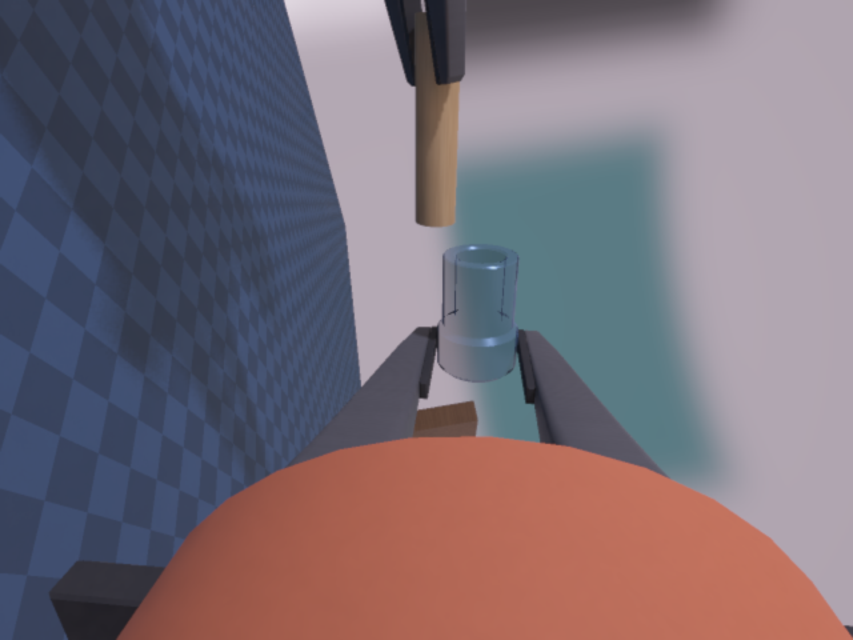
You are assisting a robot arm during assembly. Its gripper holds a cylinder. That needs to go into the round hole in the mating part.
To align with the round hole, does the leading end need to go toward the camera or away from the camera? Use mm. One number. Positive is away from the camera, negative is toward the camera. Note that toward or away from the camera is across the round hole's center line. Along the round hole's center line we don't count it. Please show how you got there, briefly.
Leading end at (435, 221), round hole at (480, 254)
Gap along the axis ≈ 6.7 mm
Pushed straight in, it lands at (435, 243)
Its miss has a component of 10.6 px away from the camera
Scale that way ≈ 1.03 px/mm
Offset = 10.6 / 1.03 = 10.3 mm
So: -10.3
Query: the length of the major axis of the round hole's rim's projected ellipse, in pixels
50 px
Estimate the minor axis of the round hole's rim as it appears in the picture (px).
16 px
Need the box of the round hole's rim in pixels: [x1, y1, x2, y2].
[455, 247, 506, 262]
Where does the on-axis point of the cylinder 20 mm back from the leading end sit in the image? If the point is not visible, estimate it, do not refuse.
(436, 151)
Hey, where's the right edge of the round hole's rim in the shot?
(506, 255)
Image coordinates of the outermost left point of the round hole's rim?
(455, 254)
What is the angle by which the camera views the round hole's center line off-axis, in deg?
72°
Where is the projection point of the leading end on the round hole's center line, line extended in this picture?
(481, 231)
